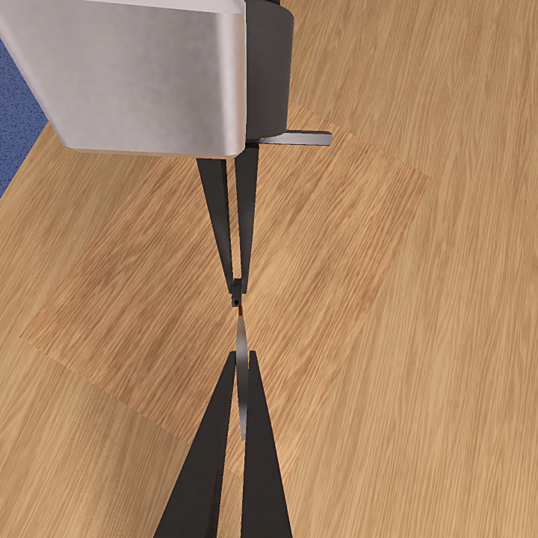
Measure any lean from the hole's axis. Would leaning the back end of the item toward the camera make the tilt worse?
Yes

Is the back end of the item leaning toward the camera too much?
Yes

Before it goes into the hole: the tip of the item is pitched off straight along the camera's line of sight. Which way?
Away from the lens

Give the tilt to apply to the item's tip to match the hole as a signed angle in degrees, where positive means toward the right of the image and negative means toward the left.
+4°

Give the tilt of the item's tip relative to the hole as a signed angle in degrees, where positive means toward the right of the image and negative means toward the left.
-4°

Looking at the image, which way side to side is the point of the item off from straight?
Left

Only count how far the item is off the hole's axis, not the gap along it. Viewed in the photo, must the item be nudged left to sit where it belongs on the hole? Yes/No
Yes
